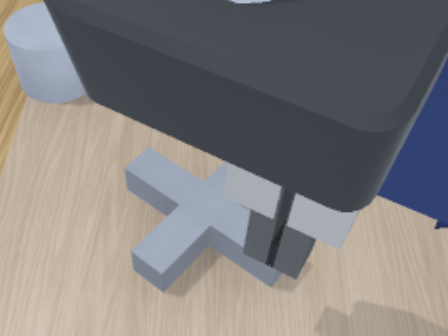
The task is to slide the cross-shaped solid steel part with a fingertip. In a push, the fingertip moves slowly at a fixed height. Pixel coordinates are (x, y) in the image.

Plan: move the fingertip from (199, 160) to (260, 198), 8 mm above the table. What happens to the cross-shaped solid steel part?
It slides, and turns clockwise by about 35° (seen from above).
